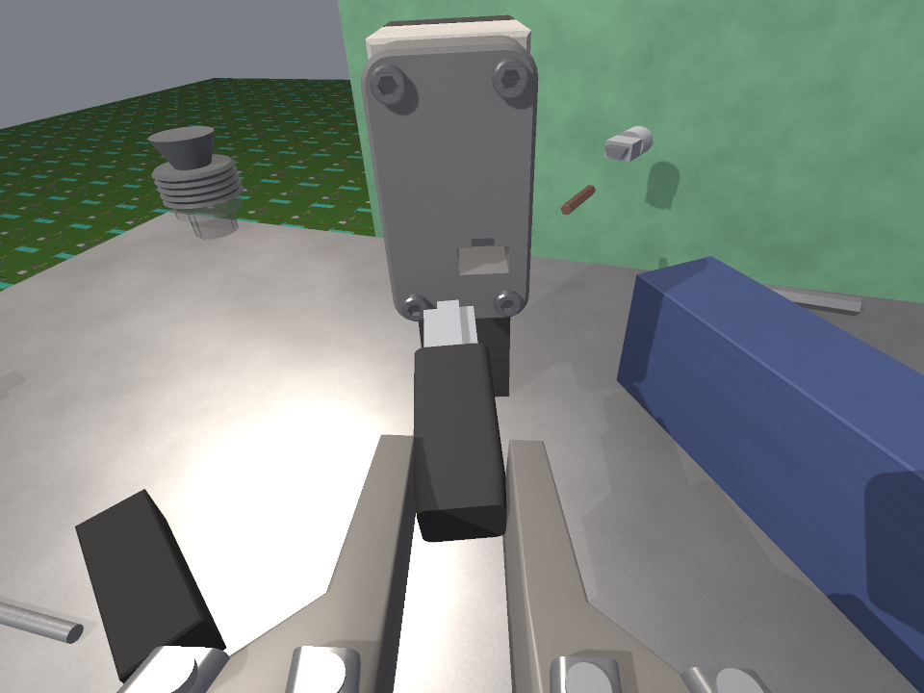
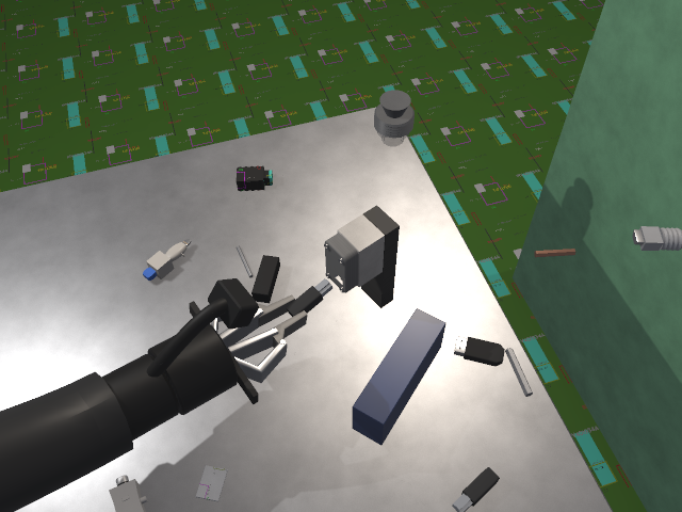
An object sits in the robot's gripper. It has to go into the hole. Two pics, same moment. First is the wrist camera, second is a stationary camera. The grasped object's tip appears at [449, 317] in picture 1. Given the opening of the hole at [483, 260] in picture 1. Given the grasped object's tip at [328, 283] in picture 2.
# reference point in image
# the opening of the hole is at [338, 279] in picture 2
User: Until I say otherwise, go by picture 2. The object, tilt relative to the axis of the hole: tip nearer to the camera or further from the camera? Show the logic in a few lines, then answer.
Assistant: If it were straight, the object would be seen about 71° from end-on
It's seen about 77° from end-on
Its tail end leans 77 - 71 = 6° further from the camera, so its tip points nearer to the camera
Answer: Nearer
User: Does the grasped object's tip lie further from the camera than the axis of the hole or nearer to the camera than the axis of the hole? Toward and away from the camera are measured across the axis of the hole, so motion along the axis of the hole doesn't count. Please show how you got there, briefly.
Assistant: Picture 2: tip at [328, 283], hole at [338, 279]
Picture 1: tip at [449, 317], hole at [483, 260]
Let g be the gap along the axis, d the offset away from picture 2's camera, and s the offset downward in picture 2
s ≈ -2.1 mm
In picture 2 it looks 10.8 mm out along the axis: 0.94 g + 0.35 d = 10.8
In picture 1 it looks 12.3 mm out along the axis: 0.46 g + 0.74 d + 0.49 s = 12.3
Solving: g = 6.2 mm, d = 14.1 mm
Answer: Further
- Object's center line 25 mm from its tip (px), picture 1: [455, 401]
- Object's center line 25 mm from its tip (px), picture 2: [310, 298]
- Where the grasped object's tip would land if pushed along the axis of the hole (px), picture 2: [333, 280]
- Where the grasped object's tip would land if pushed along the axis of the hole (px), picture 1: [449, 303]
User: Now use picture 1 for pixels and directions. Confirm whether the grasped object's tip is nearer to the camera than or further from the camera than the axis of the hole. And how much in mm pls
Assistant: 11.2 mm further
